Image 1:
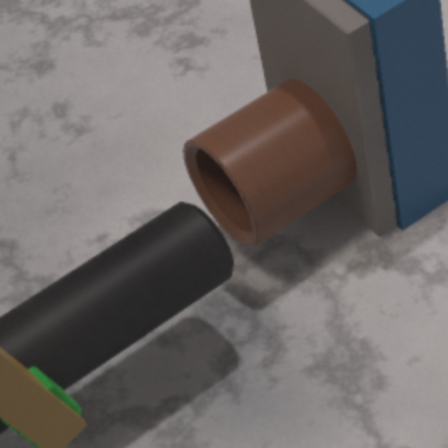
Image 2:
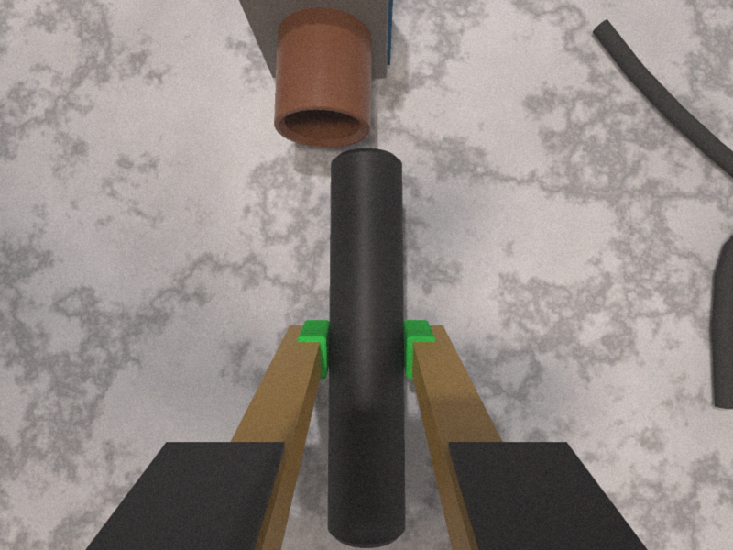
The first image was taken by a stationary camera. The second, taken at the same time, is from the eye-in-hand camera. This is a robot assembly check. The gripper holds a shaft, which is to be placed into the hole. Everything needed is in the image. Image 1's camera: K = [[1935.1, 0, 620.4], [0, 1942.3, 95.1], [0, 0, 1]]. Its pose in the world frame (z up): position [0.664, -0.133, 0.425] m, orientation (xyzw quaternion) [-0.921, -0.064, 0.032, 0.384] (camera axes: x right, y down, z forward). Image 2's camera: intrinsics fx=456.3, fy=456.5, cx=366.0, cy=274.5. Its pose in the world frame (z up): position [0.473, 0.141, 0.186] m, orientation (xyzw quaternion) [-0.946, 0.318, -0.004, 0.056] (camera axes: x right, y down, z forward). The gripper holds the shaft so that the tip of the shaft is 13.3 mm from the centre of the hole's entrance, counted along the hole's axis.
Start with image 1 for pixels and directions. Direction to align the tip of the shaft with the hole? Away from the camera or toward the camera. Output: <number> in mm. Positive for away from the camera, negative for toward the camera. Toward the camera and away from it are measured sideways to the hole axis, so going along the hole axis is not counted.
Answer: 15

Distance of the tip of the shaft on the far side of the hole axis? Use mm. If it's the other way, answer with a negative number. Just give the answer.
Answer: -15

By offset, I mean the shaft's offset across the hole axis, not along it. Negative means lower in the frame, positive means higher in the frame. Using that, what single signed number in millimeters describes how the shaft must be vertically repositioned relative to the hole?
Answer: +8 mm

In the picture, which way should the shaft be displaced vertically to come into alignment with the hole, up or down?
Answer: Up

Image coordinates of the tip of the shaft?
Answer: (210, 236)

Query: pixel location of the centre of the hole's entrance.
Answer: (219, 194)

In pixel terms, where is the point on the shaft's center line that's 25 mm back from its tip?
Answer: (131, 288)

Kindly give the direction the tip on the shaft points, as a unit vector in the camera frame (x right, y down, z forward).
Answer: [0.71, -0.50, 0.50]

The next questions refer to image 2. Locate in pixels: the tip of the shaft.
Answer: (366, 159)

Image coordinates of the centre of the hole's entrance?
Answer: (322, 129)

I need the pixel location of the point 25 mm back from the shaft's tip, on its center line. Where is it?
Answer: (366, 231)

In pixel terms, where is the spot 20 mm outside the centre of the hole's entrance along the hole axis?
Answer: (320, 183)

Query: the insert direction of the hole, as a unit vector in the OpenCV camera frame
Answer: [0.02, -0.99, 0.11]

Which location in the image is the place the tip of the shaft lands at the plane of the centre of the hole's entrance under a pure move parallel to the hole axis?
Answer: (367, 122)

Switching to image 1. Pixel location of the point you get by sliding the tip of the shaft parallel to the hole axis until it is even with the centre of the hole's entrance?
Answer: (250, 210)
